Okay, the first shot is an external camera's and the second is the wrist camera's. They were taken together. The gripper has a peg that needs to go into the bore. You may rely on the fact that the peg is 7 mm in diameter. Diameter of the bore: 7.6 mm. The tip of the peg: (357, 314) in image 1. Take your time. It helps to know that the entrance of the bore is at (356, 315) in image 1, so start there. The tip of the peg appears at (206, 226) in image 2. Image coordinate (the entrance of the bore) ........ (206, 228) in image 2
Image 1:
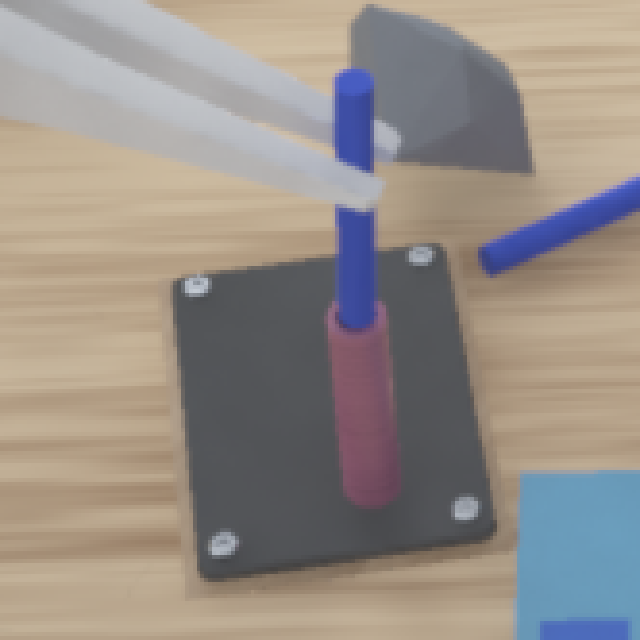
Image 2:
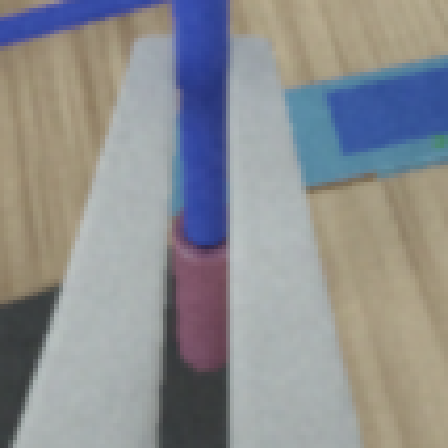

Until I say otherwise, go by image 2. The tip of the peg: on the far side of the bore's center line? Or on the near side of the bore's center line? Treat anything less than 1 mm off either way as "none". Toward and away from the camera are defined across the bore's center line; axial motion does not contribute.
none
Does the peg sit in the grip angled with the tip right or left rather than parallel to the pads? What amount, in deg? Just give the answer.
0.0°
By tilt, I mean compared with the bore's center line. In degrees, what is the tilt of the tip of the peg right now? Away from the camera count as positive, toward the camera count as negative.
-3.0°
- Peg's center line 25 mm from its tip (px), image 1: (355, 217)
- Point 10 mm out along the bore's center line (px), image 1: (352, 277)
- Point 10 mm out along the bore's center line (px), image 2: (206, 198)
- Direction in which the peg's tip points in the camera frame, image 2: [0.00, 0.62, 0.78]
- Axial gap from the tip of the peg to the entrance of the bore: 0.3 mm
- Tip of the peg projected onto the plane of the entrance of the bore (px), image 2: (206, 227)
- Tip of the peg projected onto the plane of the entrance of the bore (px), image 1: (357, 315)
